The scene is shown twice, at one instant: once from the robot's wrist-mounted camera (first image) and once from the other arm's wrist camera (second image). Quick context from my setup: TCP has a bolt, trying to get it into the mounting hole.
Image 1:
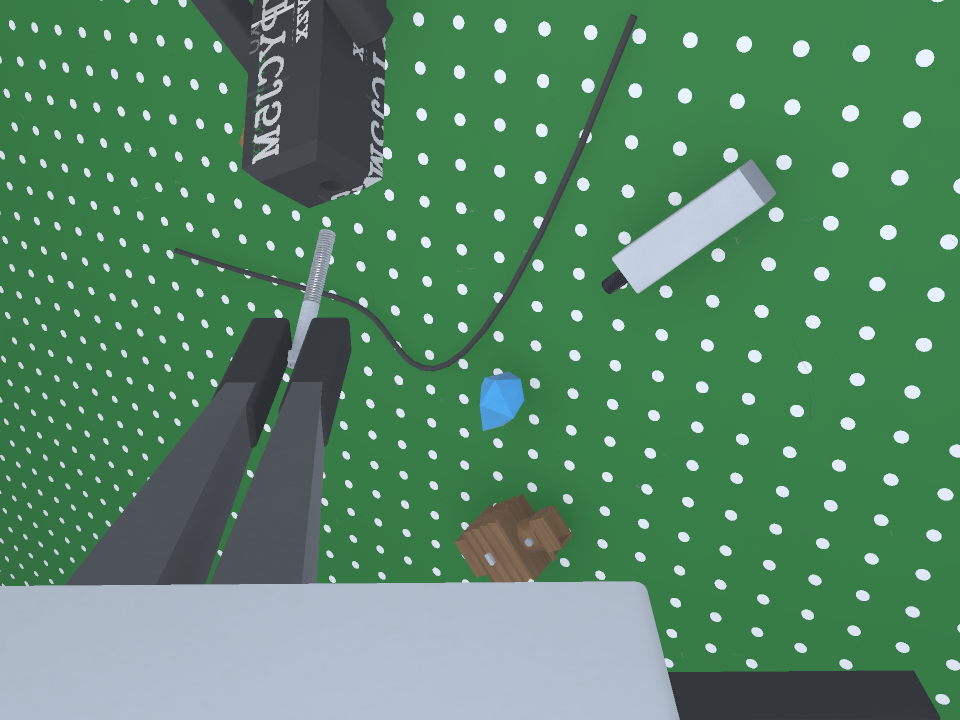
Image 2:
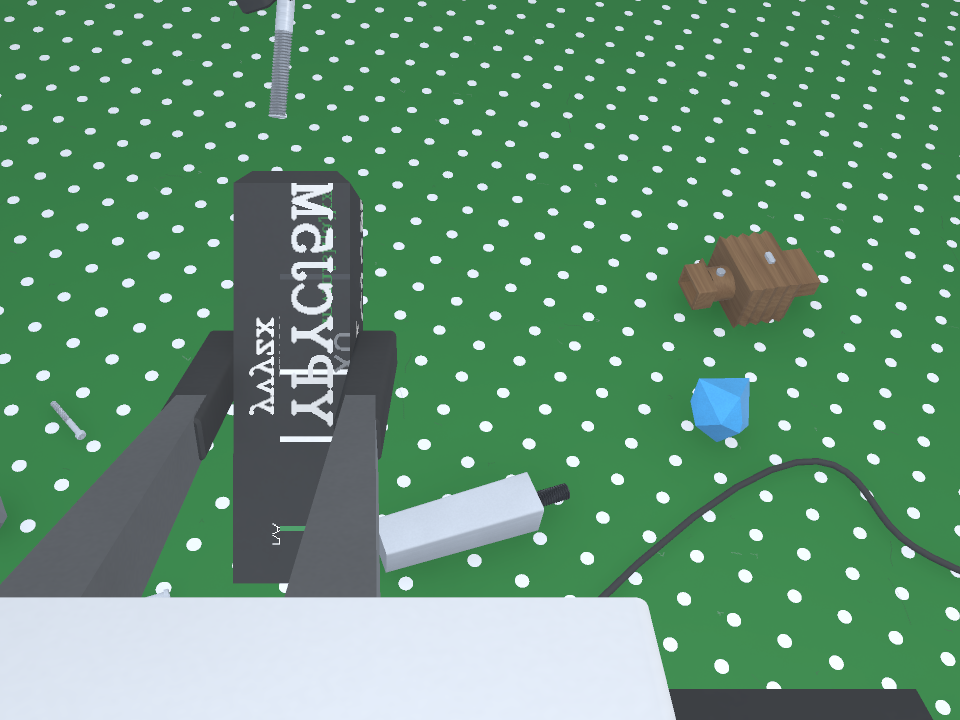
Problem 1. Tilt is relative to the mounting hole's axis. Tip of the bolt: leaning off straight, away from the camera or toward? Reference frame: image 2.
Away
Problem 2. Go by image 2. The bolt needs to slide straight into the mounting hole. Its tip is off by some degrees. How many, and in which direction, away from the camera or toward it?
8.8 degrees, away from the camera.
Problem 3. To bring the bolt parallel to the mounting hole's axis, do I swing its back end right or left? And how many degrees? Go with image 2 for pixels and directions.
left, 4.4°
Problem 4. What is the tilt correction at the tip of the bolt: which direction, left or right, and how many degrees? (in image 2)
Right, 4.4°
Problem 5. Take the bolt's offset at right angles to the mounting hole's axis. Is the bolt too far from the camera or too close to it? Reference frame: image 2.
Too close to the camera, by 2.0 mm.
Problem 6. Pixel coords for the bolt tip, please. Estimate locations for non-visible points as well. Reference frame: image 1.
(327, 233)
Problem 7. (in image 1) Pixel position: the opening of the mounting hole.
(332, 187)
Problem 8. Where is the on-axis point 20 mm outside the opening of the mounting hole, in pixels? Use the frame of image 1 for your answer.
(328, 289)
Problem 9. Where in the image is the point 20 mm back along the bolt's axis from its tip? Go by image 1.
(303, 336)
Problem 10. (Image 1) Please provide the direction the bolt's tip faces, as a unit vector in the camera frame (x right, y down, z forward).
[0.16, -0.93, 0.33]
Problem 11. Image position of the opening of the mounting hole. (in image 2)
(288, 182)
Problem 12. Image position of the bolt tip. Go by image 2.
(277, 117)
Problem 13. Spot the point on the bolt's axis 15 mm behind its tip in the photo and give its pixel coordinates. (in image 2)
(284, 25)
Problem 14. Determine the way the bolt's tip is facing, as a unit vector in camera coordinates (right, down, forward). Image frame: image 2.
[-0.11, 0.99, 0.13]
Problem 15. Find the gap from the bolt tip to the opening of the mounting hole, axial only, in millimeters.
10.5 mm
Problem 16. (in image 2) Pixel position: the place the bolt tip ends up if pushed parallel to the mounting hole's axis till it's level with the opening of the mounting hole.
(277, 179)
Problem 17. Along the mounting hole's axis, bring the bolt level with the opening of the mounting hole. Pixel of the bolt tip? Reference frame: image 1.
(330, 179)
